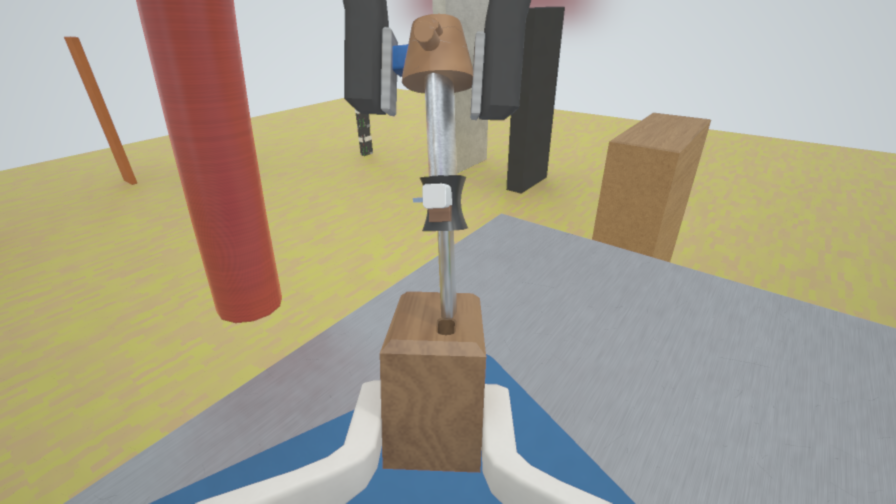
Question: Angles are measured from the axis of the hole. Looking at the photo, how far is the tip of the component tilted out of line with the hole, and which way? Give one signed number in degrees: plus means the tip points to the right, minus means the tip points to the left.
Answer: 3.6°
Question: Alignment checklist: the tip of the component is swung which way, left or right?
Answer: right
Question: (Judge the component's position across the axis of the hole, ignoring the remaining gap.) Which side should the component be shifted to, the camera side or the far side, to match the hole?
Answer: The camera side, 1.9 mm.
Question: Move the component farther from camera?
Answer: No
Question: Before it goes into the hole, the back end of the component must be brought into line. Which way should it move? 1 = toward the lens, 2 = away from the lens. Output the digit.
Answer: 1
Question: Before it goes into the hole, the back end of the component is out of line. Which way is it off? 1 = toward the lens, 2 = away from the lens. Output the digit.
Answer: 2
